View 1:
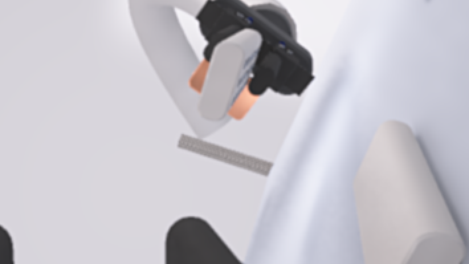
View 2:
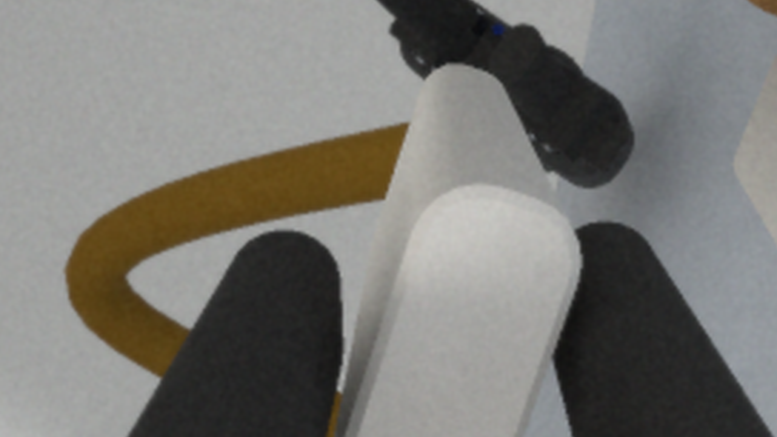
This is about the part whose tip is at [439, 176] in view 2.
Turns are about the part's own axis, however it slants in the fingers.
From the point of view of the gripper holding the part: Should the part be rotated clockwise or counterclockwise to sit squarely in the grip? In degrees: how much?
counterclockwise, 19°

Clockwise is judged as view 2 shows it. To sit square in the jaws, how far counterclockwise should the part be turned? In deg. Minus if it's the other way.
19

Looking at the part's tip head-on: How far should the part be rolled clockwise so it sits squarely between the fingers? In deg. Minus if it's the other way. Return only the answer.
19

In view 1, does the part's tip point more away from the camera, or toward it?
toward

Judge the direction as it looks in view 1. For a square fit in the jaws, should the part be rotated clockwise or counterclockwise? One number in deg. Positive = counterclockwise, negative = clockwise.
-19
